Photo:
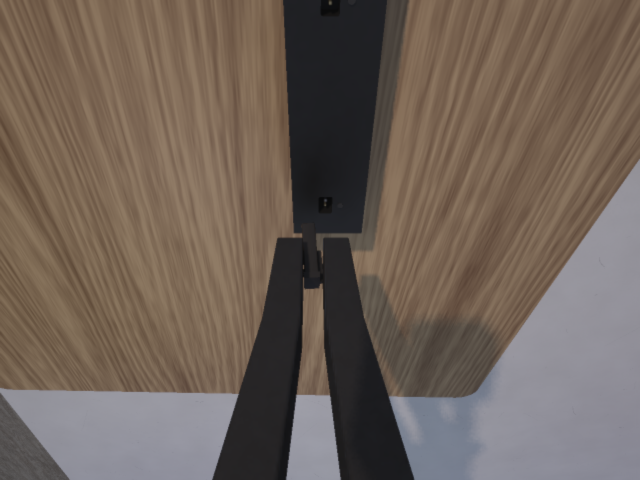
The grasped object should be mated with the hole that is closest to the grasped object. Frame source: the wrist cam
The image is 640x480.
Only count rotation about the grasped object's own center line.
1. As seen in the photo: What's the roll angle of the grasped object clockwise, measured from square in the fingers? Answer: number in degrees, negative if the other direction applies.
1
